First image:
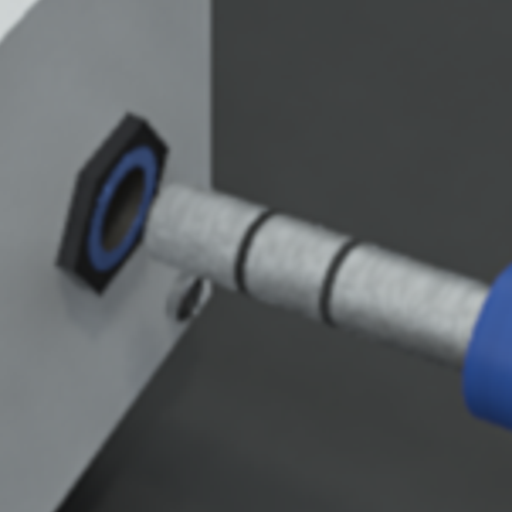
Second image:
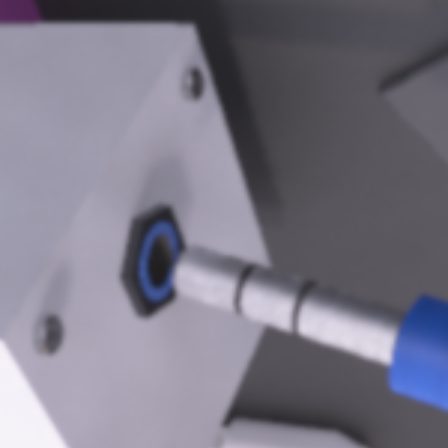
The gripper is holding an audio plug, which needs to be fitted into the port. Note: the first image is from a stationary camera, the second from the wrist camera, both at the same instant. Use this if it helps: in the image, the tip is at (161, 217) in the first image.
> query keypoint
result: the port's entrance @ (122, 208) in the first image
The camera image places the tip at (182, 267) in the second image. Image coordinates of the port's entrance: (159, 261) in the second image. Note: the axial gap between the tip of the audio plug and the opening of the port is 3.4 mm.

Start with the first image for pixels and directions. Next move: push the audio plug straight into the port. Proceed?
Not yet. Tilt the audio plug's rear end 10° to the far side, pivoting on its tip. Then guide it straight in.
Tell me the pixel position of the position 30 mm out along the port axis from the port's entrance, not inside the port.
(477, 347)
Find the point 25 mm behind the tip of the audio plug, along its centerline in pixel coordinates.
(442, 317)
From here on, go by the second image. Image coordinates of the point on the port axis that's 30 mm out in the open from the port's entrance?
(395, 289)
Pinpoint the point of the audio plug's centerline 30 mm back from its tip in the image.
(410, 342)
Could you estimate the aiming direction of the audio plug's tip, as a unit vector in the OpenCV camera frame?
[-0.86, -0.32, 0.40]
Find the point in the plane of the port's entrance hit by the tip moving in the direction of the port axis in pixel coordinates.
(157, 264)
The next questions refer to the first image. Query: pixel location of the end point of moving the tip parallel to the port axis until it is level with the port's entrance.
(122, 202)
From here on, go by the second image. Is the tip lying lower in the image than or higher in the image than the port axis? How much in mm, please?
0 mm
